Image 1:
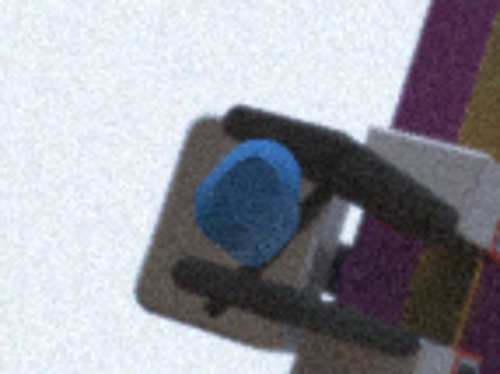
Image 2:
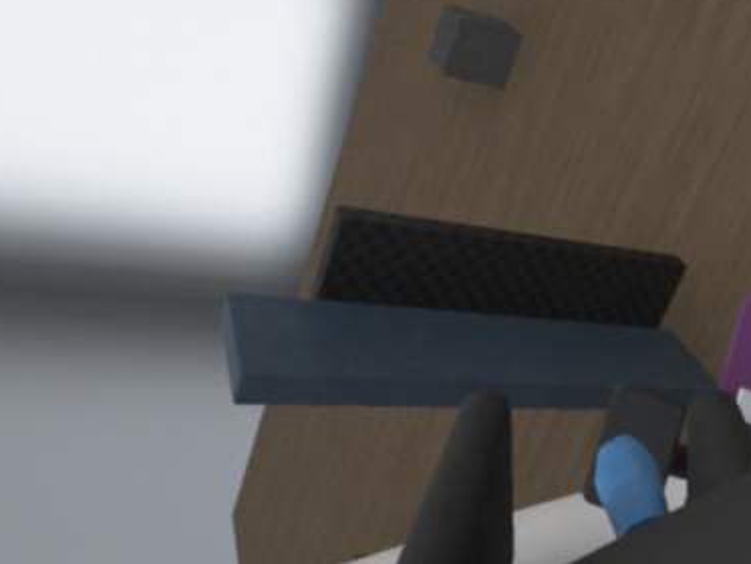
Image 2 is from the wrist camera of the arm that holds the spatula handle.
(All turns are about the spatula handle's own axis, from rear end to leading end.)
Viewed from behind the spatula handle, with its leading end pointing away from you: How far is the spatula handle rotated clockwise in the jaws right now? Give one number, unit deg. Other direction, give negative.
-26

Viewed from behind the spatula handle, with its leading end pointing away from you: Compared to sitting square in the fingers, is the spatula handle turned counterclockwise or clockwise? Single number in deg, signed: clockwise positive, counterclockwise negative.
-26
